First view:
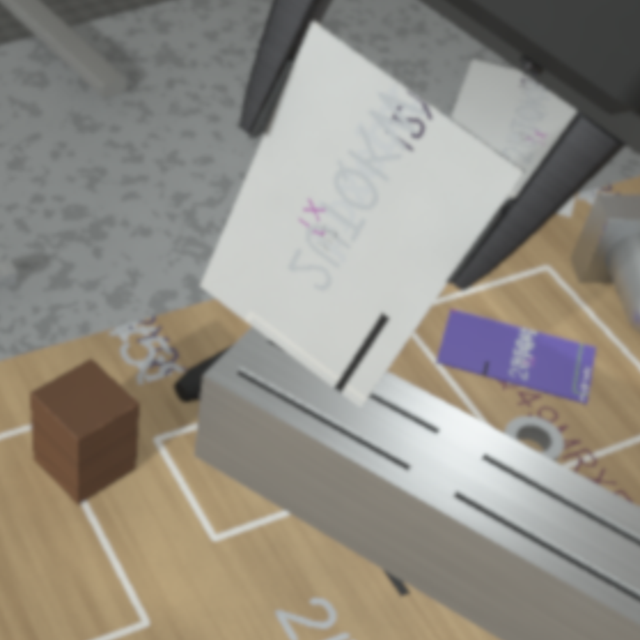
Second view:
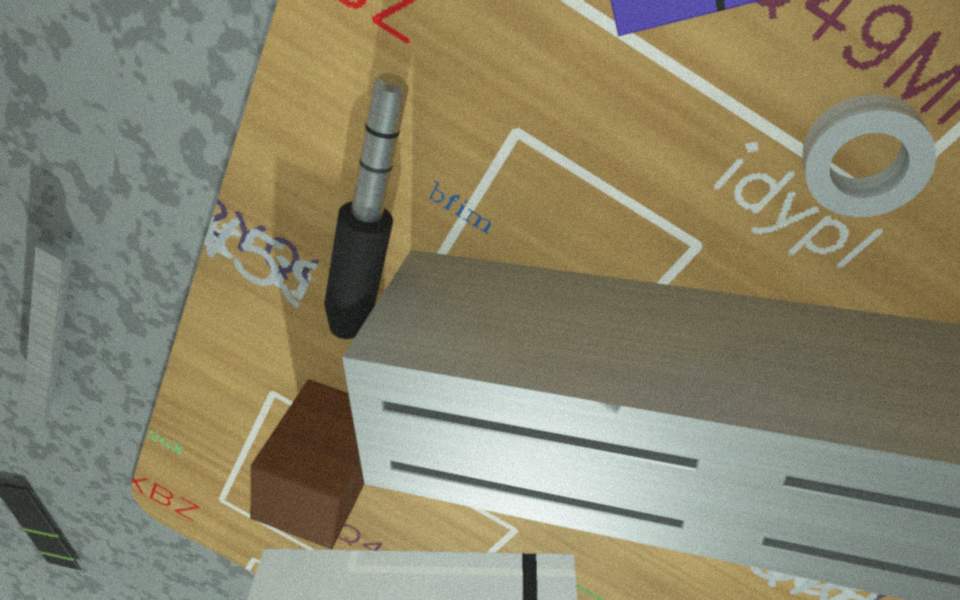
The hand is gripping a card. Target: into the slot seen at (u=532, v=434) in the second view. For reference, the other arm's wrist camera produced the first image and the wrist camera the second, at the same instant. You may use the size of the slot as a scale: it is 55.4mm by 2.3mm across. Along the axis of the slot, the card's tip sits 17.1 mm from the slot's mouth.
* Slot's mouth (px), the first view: (351, 383)
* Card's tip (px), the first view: (280, 345)
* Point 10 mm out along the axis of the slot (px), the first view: (358, 358)
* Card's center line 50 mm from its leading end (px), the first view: (351, 215)
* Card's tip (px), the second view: (417, 552)
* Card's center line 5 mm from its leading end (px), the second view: (414, 577)
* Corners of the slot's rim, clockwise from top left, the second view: (383, 401), (697, 460), (695, 469), (384, 410)
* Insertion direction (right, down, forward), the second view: [0.26, -0.58, 0.77]
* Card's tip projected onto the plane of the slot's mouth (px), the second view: (447, 476)
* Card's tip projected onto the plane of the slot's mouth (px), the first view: (271, 389)
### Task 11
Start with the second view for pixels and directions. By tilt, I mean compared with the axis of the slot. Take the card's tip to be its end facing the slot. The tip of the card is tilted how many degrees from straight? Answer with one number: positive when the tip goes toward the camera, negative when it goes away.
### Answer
-5°
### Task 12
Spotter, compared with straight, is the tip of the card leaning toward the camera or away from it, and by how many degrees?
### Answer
Away from the camera, 5°
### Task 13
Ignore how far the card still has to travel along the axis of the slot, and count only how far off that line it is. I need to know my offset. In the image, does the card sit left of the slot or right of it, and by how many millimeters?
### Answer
Left of it, 12.2 mm
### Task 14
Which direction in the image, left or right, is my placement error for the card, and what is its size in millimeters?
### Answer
Left, 12.2 mm
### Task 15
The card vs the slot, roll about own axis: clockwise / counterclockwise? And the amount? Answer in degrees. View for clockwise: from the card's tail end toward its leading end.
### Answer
Counterclockwise, 1 deg
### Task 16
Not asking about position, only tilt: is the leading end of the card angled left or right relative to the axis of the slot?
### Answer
Left
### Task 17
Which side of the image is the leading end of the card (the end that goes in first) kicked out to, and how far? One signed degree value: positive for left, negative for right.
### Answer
12°
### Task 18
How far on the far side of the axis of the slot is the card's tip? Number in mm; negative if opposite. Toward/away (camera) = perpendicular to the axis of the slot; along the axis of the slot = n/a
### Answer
19.4
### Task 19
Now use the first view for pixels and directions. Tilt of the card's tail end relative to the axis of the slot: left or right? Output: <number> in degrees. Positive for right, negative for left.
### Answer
13
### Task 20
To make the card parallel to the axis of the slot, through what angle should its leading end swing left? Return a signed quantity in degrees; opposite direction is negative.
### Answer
-13
